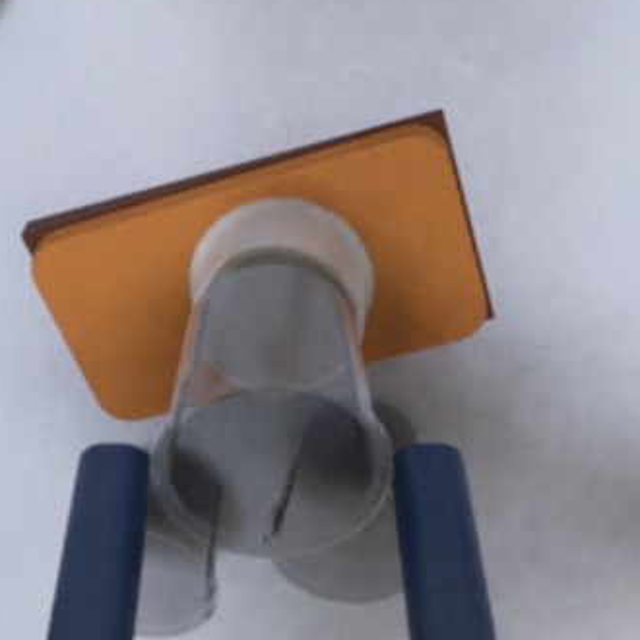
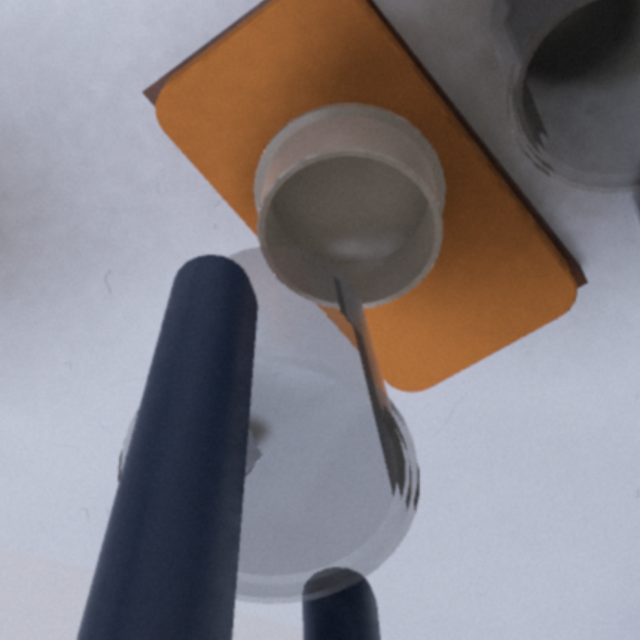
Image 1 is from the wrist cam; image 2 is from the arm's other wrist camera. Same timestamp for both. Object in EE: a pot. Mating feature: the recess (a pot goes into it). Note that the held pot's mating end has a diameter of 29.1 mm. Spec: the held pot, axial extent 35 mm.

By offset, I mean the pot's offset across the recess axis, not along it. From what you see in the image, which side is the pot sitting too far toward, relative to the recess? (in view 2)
The left

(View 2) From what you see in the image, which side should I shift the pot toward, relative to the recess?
The right

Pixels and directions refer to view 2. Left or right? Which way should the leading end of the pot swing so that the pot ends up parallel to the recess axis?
right

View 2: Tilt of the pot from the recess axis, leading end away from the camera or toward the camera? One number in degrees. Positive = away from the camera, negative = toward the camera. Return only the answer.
5

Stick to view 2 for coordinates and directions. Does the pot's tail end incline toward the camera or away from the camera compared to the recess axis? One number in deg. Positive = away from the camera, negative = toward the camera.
-5

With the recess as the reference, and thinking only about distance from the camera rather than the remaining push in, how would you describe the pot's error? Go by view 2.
Further from the camera than the target

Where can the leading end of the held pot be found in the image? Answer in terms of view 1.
(271, 336)

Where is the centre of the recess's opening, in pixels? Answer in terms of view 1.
(276, 324)

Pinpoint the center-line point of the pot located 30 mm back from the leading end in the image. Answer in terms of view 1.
(271, 453)

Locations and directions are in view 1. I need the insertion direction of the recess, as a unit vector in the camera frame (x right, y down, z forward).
[0.06, -0.64, 0.77]

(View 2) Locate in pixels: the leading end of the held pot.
(274, 327)

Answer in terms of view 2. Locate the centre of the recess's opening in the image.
(349, 233)

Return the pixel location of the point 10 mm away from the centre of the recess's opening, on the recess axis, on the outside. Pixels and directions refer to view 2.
(349, 263)

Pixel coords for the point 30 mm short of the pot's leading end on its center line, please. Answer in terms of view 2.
(269, 457)

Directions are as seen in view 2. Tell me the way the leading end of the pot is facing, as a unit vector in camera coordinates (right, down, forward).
[0.03, -0.30, 0.95]

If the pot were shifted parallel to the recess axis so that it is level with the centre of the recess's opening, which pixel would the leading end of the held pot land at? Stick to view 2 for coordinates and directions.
(284, 248)

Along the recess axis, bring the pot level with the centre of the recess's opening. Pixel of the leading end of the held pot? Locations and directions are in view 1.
(279, 268)
